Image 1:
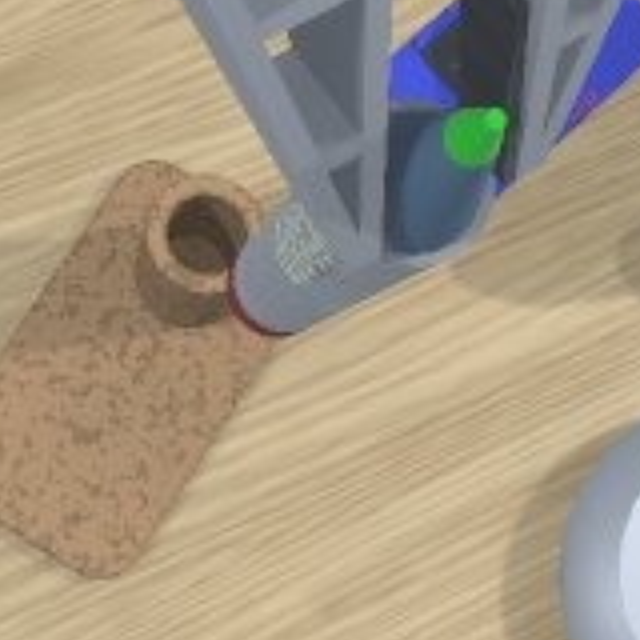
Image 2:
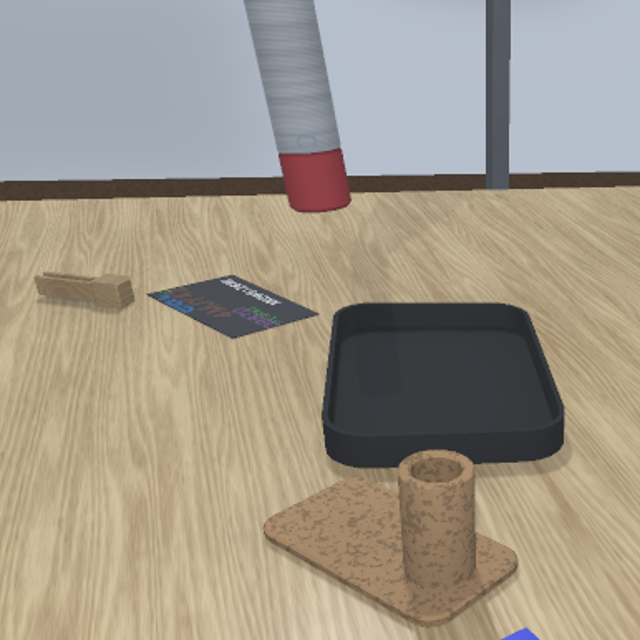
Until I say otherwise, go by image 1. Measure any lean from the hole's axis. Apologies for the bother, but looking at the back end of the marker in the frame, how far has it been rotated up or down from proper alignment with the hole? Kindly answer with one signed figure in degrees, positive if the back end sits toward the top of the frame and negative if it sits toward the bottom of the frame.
-6.7°
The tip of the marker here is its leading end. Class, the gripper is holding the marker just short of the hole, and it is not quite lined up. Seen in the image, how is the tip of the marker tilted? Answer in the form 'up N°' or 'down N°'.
up 6.7°
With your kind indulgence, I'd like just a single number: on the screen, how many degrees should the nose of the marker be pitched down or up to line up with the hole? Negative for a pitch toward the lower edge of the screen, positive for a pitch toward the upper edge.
-6.7°
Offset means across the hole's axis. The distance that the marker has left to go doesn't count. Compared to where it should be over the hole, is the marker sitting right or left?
right
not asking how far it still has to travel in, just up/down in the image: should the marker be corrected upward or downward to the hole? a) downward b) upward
b
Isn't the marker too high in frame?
No
